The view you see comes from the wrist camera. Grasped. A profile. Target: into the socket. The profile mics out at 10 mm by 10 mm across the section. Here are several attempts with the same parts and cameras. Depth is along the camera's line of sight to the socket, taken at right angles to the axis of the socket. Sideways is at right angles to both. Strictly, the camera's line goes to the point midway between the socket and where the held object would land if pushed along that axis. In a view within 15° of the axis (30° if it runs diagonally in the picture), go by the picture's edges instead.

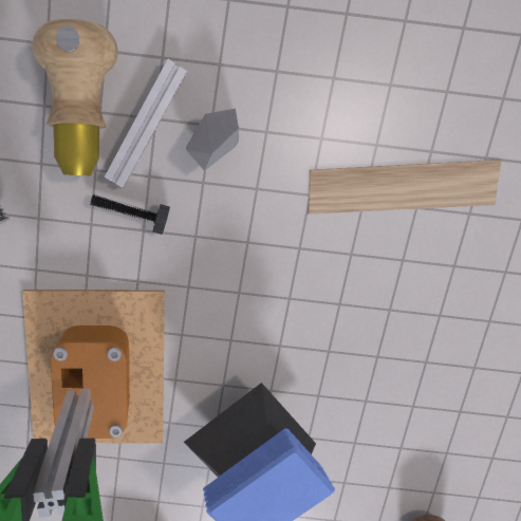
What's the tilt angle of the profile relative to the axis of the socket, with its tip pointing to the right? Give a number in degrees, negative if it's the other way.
-2

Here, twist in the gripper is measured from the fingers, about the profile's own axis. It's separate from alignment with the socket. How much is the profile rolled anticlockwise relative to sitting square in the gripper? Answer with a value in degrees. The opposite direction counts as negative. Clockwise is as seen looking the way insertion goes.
10

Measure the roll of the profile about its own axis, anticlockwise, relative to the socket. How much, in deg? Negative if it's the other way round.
9

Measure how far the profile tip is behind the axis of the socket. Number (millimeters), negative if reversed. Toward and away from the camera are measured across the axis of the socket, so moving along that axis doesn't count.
-2.9
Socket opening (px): (72, 378)
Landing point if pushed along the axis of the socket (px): (87, 378)
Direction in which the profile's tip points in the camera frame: [0.02, -0.34, 0.94]

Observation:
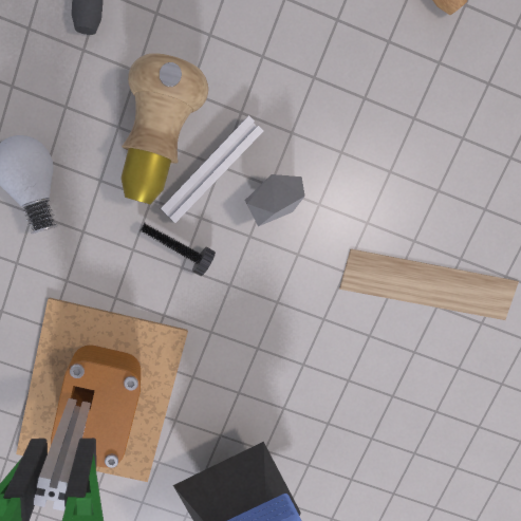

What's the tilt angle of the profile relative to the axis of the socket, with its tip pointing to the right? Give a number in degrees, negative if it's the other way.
0

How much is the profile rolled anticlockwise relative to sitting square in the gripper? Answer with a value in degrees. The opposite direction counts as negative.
-14

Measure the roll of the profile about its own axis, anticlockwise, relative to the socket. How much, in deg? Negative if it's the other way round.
0

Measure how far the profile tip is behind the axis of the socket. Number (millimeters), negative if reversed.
-0.1
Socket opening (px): (81, 398)
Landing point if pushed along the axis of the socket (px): (81, 397)
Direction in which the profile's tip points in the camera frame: [-0.02, -0.19, 0.98]
